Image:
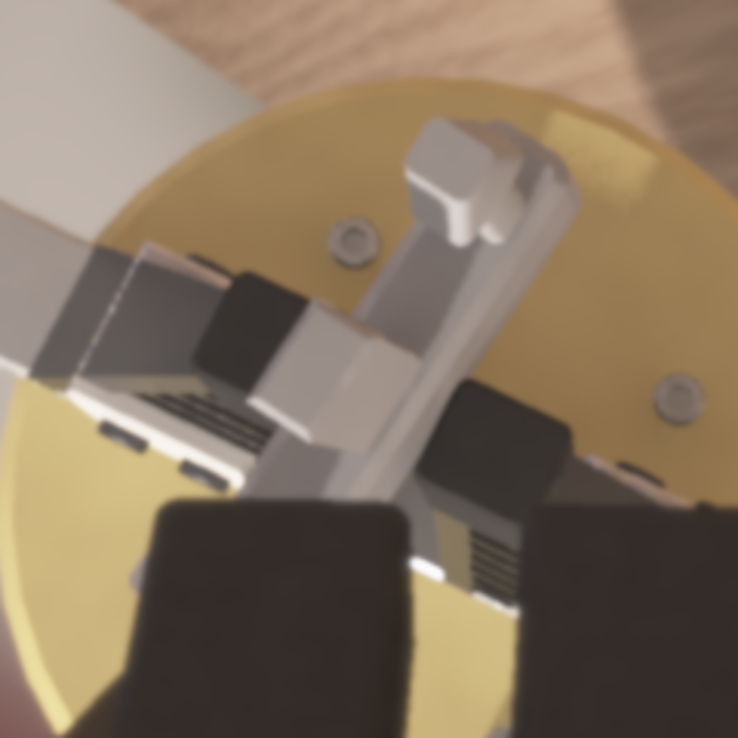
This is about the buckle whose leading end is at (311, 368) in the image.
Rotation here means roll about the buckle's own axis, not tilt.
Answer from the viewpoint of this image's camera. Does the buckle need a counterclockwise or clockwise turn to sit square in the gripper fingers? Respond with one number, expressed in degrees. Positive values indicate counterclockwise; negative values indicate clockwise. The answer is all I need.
7

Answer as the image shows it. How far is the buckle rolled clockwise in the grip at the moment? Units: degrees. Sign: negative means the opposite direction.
7

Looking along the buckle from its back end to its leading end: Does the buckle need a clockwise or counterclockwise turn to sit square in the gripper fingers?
Clockwise

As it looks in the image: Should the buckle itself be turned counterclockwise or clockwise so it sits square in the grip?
Counterclockwise

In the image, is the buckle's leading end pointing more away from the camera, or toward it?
Toward
